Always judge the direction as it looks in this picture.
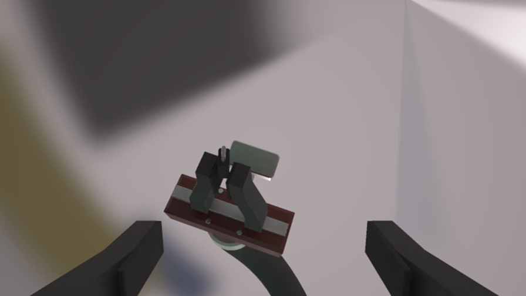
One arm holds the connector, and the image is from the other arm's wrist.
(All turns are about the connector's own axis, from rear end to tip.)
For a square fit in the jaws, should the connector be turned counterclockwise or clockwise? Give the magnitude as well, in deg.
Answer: Clockwise, 19 degrees
